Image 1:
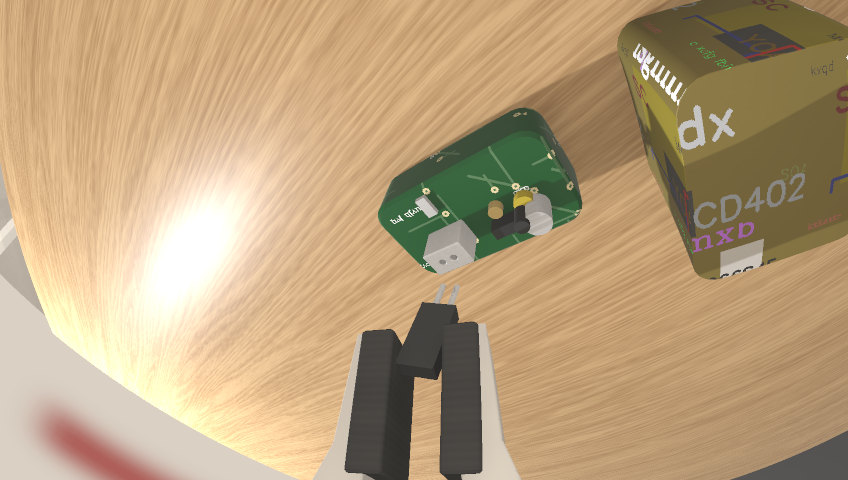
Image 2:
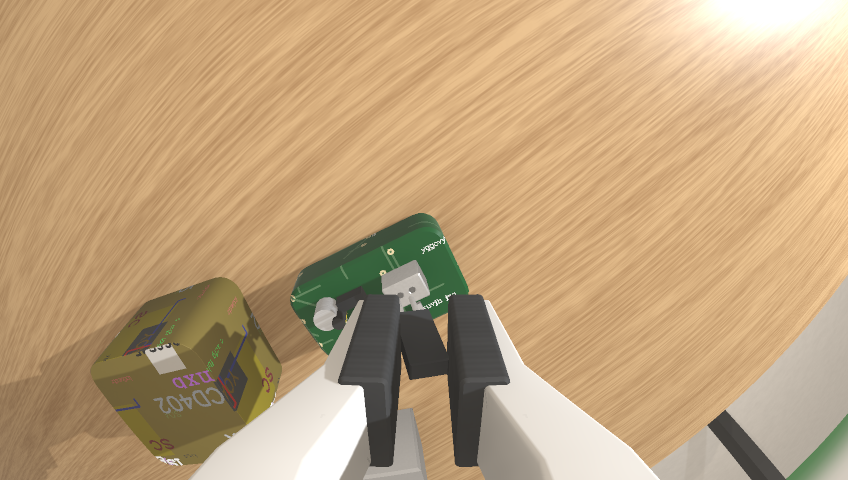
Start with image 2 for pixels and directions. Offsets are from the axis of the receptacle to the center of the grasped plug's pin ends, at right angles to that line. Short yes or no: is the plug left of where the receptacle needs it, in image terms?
Yes

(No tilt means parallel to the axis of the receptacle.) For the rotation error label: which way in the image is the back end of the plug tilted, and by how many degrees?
Right, 6°

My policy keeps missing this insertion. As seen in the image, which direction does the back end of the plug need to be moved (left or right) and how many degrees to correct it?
Left, 6 degrees

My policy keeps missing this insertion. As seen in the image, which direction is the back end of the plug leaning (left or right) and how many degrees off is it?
Right, 6 degrees

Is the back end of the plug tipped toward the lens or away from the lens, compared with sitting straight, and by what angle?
Away from the lens, 6°

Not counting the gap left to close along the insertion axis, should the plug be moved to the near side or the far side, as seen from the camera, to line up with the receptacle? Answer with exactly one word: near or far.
far

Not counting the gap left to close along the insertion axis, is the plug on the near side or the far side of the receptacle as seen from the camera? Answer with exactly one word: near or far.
near

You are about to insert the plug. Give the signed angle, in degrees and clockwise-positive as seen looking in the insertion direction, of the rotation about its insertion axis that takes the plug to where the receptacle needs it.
-25°

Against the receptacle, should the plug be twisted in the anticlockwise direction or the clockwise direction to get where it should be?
anticlockwise

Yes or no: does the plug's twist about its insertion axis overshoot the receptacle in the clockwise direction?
Yes
